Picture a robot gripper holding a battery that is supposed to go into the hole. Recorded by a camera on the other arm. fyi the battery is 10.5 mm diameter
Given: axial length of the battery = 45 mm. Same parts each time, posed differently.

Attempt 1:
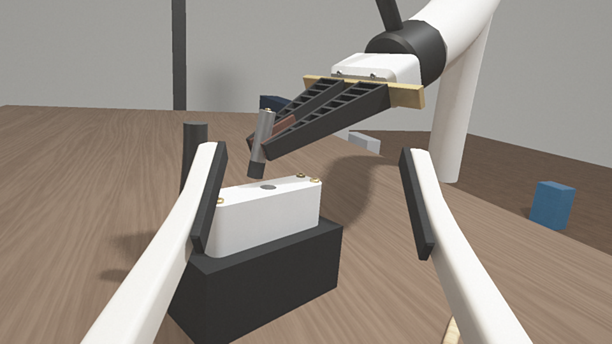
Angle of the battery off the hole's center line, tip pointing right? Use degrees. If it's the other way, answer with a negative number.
-9
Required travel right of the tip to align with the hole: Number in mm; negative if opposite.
9.2
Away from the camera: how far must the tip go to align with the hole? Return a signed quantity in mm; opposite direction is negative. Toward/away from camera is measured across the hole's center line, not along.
-2.2
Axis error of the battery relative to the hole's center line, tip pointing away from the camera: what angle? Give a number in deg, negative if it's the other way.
-6
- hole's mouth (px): (268, 187)
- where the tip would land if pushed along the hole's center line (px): (254, 185)
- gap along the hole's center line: 5.6 mm

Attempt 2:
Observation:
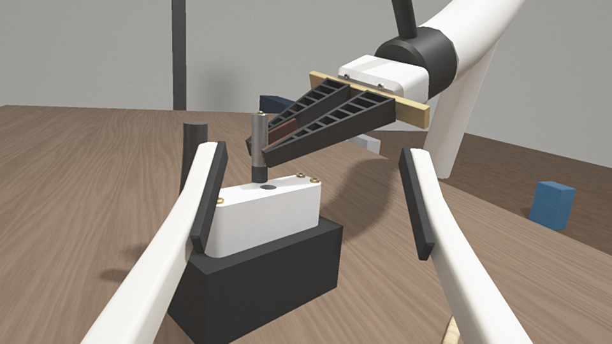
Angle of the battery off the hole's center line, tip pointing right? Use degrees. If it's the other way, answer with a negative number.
2
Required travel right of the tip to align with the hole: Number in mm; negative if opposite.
5.9
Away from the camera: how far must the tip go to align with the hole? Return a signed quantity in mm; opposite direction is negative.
-1.0
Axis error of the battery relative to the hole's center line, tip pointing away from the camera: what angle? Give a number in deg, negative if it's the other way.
-3
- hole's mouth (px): (268, 187)
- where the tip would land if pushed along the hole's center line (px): (259, 186)
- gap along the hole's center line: 3.2 mm

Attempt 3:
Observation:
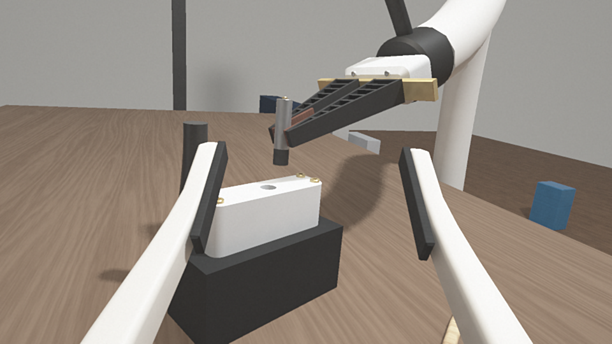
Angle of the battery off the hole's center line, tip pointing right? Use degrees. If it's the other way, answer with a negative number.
0
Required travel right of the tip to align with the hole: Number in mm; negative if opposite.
-7.2
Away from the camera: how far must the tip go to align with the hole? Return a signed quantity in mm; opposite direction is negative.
-12.5
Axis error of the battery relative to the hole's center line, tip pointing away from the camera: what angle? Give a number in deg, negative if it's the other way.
-5
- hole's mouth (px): (268, 187)
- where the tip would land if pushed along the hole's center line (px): (279, 182)
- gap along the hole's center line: 12.4 mm

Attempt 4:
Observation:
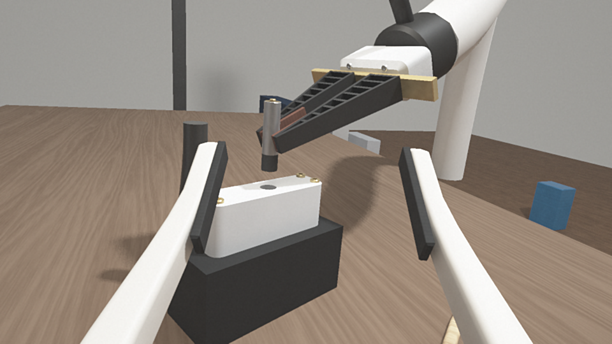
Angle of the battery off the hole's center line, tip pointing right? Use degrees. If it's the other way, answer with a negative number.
0
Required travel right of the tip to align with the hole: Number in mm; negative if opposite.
0.0
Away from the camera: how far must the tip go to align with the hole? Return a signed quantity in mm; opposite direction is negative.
0.0
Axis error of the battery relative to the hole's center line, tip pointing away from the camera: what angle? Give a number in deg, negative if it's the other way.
0
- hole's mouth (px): (268, 187)
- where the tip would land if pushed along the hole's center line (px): (268, 187)
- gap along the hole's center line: 11.6 mm

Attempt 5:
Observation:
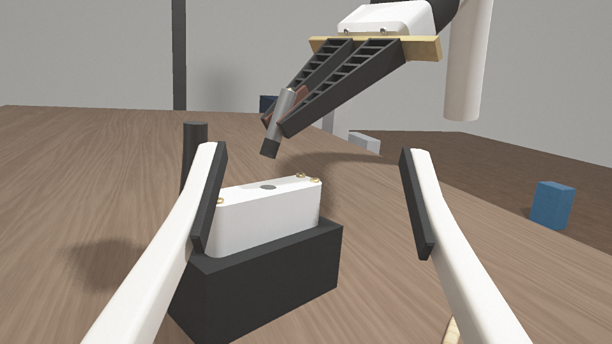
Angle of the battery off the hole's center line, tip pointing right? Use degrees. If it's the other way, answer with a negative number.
-16
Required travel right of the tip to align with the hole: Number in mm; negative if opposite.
1.8
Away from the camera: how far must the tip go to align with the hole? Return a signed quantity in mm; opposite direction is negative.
3.0
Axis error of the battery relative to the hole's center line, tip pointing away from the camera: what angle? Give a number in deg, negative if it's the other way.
-13
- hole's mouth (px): (268, 187)
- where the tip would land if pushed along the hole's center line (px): (265, 188)
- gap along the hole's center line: 21.0 mm

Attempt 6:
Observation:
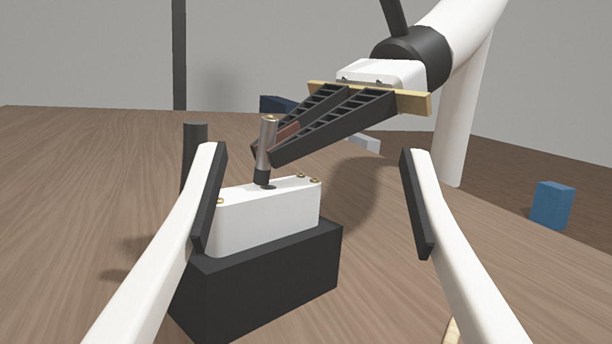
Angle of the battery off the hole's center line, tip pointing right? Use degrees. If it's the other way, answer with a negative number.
-5
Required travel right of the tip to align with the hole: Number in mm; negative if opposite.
5.0
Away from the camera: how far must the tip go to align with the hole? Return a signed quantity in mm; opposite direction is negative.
-1.5
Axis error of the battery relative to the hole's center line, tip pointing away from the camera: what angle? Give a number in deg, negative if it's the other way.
7
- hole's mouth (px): (268, 187)
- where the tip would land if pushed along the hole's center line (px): (260, 186)
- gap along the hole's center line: 2.5 mm
